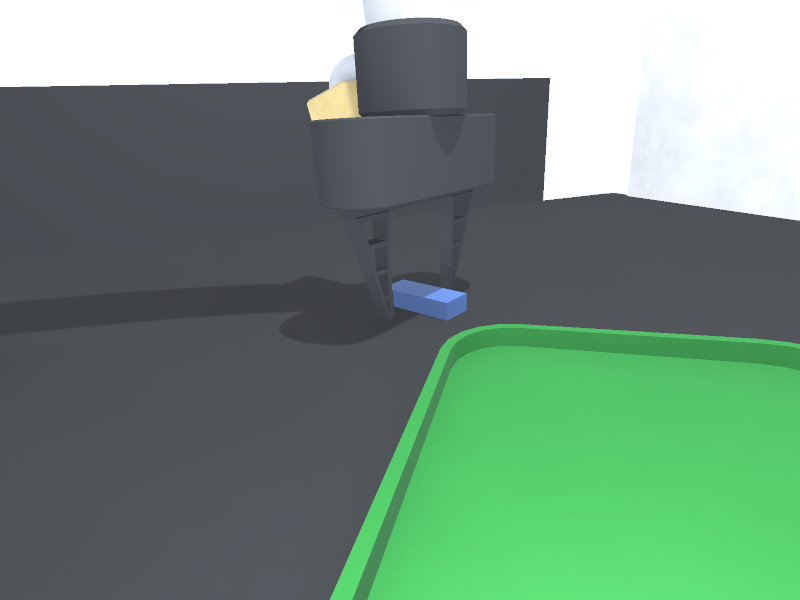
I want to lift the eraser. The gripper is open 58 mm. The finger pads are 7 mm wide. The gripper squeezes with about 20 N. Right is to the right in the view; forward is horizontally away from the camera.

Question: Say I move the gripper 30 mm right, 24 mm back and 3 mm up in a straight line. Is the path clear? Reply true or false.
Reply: true
